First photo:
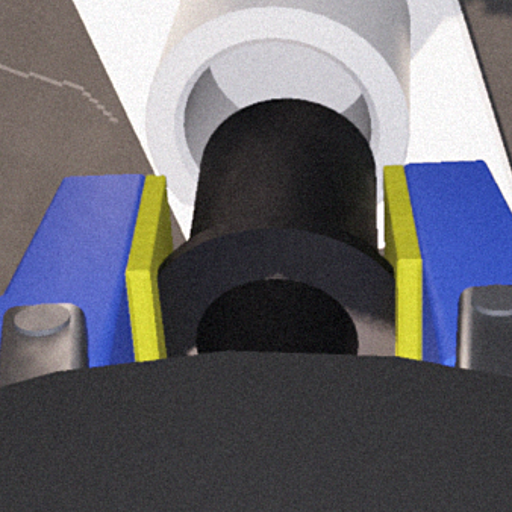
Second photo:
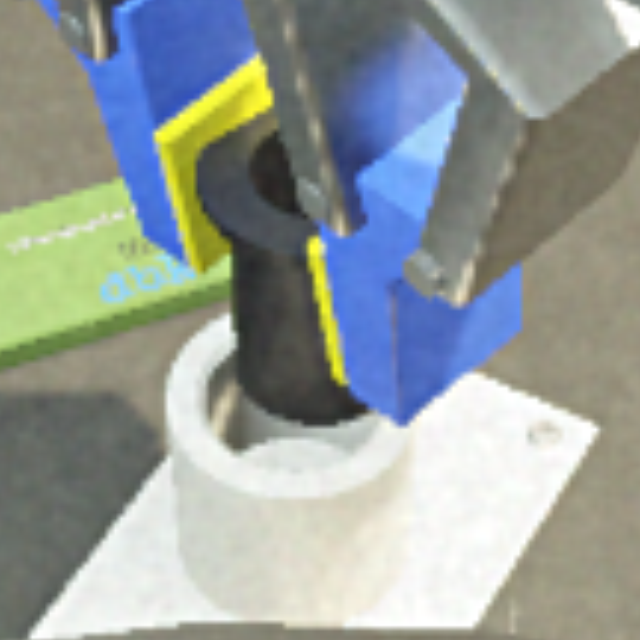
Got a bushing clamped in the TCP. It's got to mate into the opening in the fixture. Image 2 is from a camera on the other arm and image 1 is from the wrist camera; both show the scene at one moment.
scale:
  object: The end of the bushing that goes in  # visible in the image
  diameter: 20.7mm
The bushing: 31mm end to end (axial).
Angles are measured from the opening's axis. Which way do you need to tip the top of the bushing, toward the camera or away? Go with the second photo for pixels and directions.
toward
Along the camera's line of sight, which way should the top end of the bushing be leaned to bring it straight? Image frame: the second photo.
Toward the camera
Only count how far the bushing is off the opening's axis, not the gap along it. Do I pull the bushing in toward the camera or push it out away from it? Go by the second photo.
Pull it in toward the camera, 4.4 mm.
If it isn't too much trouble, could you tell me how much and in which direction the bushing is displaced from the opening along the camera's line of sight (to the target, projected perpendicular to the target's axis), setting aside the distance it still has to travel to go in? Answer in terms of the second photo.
4.4 mm away from the camera
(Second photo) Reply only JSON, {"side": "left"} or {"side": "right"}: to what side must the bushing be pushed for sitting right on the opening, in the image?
{"side": "left"}
